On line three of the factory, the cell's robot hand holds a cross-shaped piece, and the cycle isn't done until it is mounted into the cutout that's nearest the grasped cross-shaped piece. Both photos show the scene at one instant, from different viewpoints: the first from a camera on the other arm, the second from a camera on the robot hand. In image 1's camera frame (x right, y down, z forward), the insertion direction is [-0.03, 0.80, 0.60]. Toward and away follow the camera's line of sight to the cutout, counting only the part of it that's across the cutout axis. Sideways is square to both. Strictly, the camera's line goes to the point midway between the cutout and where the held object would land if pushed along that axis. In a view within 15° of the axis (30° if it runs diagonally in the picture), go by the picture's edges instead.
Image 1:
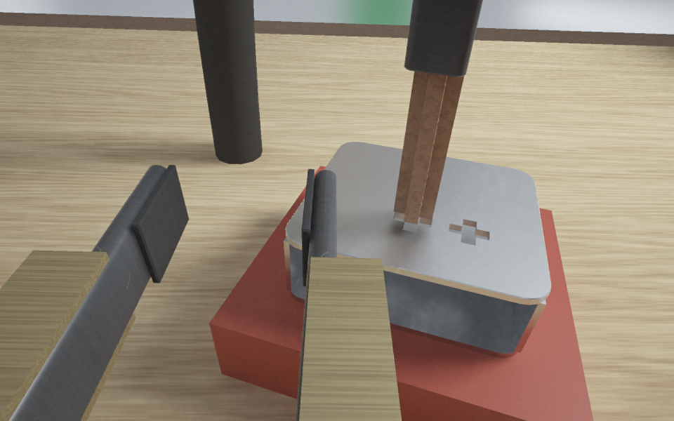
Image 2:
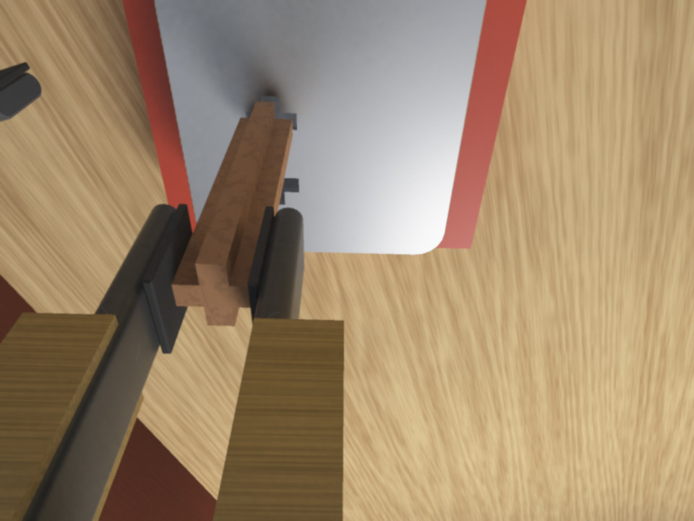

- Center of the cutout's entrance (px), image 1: [412, 219]
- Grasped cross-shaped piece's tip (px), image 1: [413, 211]
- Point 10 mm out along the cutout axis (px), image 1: [415, 204]
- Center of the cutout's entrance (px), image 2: [271, 121]
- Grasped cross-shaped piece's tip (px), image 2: [266, 126]
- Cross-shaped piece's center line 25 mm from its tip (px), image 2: [258, 155]
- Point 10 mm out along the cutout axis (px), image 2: [268, 131]
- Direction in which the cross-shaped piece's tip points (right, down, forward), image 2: [0.00, -0.62, 0.78]
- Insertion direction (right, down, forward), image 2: [0.00, -0.62, 0.78]
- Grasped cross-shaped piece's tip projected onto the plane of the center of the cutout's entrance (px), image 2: [268, 120]
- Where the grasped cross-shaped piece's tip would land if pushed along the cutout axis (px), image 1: [411, 220]
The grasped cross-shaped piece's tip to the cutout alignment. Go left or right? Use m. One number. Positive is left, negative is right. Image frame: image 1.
-0.0003
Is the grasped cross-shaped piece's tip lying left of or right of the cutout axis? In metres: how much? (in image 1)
0.0003 m left
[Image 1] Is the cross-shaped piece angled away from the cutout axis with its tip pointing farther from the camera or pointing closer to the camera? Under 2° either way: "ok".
ok
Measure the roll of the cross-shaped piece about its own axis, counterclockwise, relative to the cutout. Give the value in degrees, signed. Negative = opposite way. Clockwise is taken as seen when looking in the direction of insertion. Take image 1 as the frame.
0
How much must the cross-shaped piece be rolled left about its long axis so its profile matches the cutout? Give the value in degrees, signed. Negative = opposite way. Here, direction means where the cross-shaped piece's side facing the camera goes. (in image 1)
0
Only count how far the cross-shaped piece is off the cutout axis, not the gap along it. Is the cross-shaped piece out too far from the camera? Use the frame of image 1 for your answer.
No
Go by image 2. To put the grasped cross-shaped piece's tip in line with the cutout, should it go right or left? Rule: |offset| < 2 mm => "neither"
neither
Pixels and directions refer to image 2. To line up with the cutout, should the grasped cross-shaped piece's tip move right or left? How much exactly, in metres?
0.0012 m right
